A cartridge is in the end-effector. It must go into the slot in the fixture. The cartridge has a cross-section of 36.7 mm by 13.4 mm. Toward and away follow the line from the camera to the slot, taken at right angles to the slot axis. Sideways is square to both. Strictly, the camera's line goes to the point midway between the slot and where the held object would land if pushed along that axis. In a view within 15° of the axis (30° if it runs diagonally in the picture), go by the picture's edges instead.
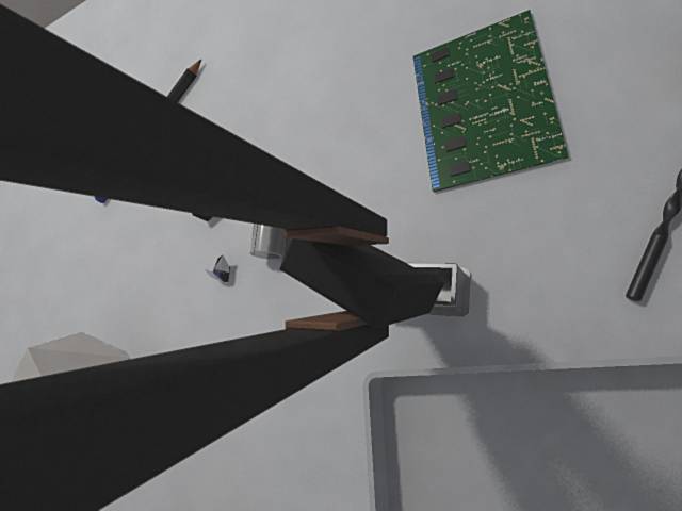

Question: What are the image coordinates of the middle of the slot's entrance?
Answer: [408, 283]

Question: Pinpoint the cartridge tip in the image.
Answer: [398, 276]

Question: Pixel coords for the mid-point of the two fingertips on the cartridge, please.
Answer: [367, 277]

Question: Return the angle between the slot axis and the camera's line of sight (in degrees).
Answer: 20

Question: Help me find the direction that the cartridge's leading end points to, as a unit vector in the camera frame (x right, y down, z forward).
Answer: [0.46, 0.04, 0.89]

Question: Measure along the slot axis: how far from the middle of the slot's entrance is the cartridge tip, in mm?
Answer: 15 mm

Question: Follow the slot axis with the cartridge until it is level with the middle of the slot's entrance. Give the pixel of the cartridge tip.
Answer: [409, 283]

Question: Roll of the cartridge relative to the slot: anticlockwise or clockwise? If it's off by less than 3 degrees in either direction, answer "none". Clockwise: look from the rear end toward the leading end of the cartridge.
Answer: Clockwise

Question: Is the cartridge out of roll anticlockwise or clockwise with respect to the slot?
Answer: Clockwise

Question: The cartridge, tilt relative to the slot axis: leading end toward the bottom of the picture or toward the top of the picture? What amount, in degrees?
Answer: 10 degrees up

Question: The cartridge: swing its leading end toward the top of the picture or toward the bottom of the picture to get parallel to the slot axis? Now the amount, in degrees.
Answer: 10 degrees down

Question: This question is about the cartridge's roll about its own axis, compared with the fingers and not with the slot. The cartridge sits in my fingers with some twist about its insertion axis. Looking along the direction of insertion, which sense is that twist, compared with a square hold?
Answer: Clockwise

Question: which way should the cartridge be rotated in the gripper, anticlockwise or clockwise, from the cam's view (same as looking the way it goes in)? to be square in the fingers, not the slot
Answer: anticlockwise
